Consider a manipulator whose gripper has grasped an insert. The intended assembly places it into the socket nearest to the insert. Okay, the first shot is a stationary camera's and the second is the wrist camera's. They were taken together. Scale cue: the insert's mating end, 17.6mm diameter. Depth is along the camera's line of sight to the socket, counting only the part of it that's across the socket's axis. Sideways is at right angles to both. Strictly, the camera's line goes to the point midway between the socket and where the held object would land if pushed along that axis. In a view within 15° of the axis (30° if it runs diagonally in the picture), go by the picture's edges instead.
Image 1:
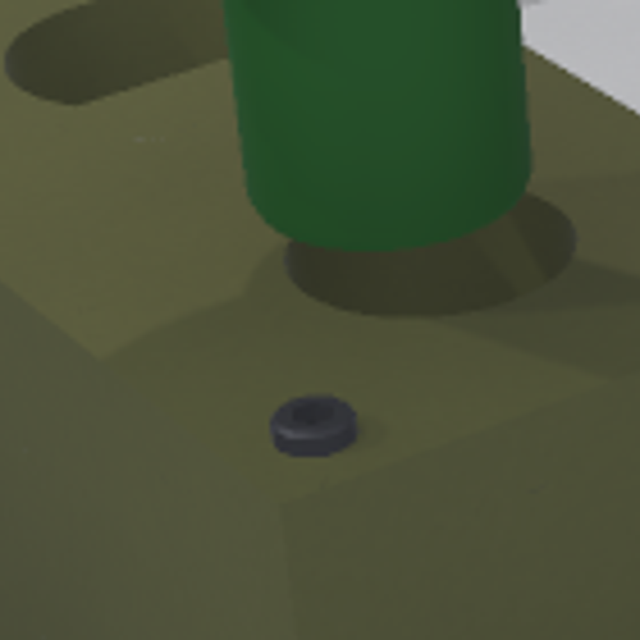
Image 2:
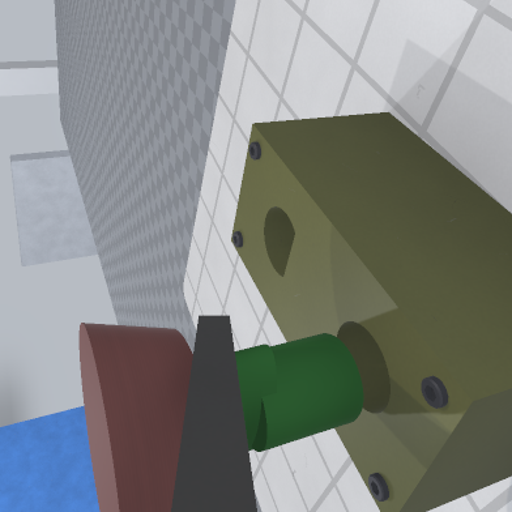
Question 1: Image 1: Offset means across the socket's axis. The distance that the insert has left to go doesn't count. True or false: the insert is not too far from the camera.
True
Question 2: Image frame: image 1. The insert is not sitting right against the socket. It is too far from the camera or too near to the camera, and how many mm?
Too near to the camera, by 0.6 mm.
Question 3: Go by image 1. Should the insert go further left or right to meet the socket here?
right
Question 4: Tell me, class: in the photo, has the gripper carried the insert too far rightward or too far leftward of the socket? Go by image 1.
It has carried it too far leftward.
